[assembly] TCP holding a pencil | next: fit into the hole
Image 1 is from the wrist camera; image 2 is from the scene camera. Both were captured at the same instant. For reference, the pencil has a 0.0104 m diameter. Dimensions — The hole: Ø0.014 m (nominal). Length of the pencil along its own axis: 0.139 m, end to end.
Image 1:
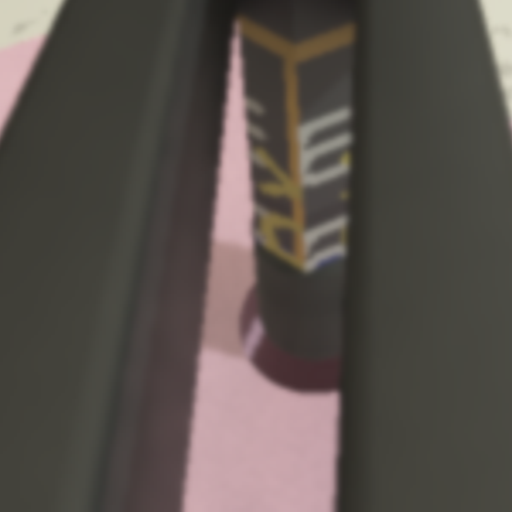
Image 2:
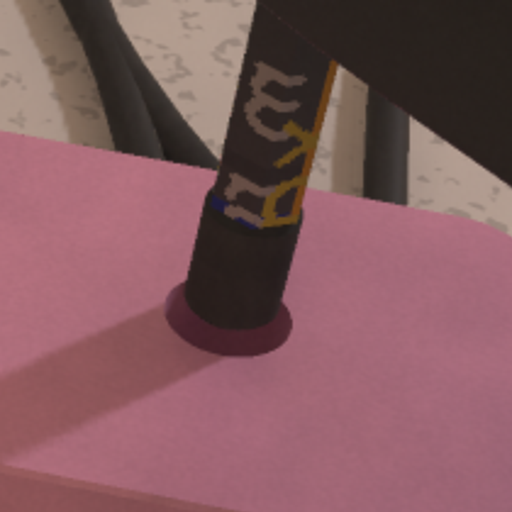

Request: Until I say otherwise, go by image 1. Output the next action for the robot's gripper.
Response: It's lined up and straight, so push it straight in.
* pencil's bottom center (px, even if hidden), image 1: (317, 311)
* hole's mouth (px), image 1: (317, 319)
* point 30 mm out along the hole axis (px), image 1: (307, 98)
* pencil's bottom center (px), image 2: (230, 306)
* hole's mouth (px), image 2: (228, 315)
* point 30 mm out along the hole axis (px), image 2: (285, 76)
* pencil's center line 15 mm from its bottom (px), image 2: (258, 191)
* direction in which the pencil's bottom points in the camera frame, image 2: [-0.08, 0.66, 0.74]
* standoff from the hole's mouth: 1 mm
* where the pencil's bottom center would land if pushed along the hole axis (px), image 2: (227, 315)
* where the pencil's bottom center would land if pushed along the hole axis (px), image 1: (317, 319)
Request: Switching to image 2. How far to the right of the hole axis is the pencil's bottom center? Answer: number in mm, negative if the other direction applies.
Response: 0
